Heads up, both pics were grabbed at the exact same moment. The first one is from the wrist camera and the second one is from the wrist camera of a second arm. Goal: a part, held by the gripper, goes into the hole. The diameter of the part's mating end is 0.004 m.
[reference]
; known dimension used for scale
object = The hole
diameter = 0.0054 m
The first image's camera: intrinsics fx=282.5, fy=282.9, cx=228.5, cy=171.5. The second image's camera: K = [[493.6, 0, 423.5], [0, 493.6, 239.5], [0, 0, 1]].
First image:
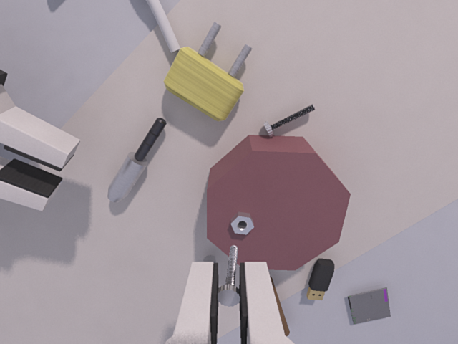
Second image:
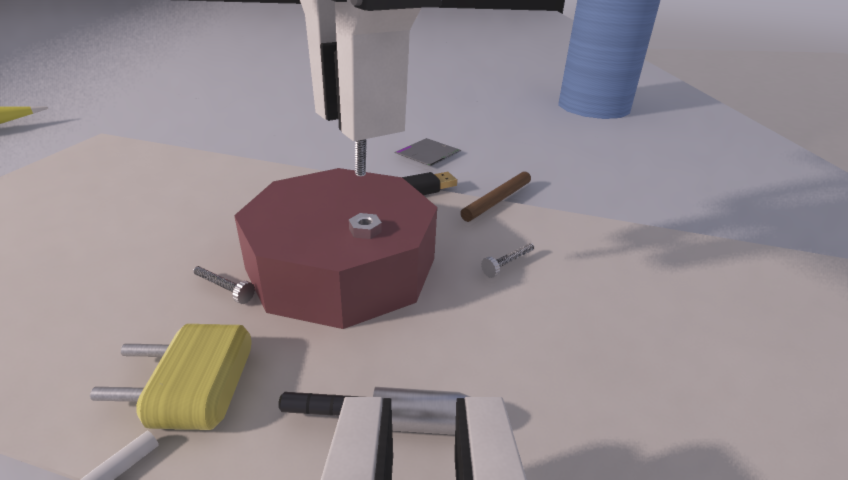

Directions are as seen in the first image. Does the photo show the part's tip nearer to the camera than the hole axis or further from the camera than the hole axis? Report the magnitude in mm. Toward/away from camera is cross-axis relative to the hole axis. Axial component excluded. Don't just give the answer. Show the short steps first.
The first image: tip at (234, 248), hole at (242, 225)
The second image: tip at (360, 173), hole at (365, 221)
Let g be the gap along the axis, d the offset away from the first image's camera, and s the offset to the right in the first image
s ≈ -5.1 mm
In the first image it looks 10.7 mm out along the axis: 0.58 g + 0.81 d + 0.02 s = 10.7
In the second image it looks 17.5 mm out along the axis: 0.85 g + 0.25 d + 0.45 s = 17.5
Solving: g = 24.5 mm, d = -4.2 mm
Answer: nearer, 4.2 mm

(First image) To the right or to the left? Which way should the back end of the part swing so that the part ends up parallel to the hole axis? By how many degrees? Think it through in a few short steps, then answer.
Tip at (234, 248)
20 mm back along its center line: (230, 279)
If it were straight, that would be at (234, 279)
The difference has a component of 4.2 px to the left
At about 2.33 px/mm, that's 4.2 / 2.33 = 1.8 mm
Its back end leans asin(1.8 / 20) = 5° that way, so its tip points to the right
Answer: right, 5 degrees

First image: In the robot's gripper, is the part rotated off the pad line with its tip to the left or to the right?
right
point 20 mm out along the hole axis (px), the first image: (244, 248)
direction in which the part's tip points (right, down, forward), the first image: [0.09, -0.42, 0.90]
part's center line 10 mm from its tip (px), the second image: (360, 149)
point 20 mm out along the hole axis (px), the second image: (363, 176)
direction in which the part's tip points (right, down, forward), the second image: [-0.09, 0.79, 0.61]
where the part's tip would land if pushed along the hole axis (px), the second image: (362, 229)
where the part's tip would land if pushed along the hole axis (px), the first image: (233, 220)
